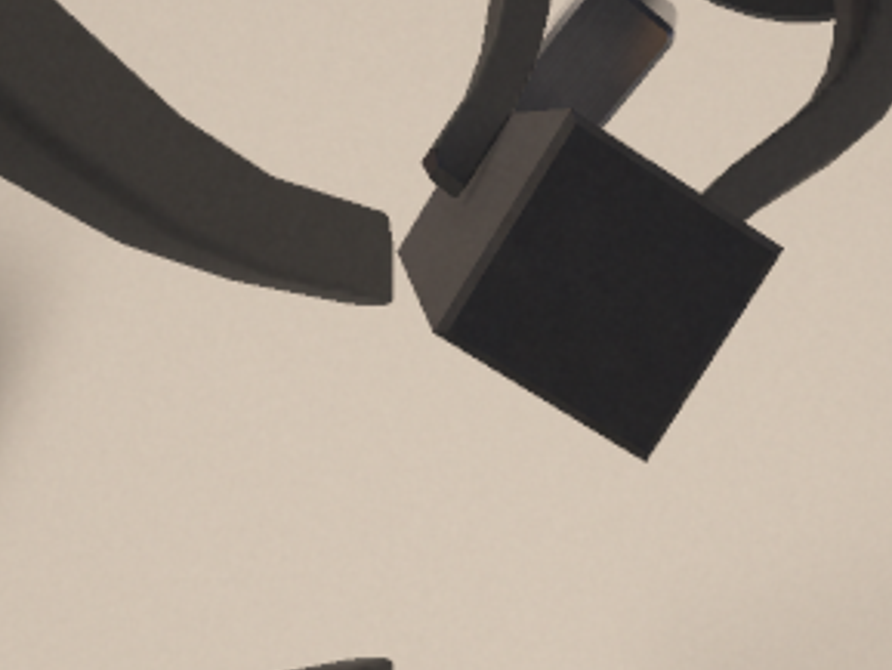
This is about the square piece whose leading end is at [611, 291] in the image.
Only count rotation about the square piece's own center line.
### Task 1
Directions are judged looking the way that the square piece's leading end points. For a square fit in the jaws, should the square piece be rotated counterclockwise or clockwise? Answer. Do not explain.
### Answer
counterclockwise
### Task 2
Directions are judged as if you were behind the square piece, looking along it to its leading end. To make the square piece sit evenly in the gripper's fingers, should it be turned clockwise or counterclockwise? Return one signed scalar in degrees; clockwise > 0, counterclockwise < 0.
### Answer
-5.4
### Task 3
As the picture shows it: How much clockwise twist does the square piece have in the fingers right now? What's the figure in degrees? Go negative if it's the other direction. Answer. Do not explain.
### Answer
-5.4
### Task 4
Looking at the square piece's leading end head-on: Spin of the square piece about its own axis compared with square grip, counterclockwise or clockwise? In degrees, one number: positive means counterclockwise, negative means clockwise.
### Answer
5.4
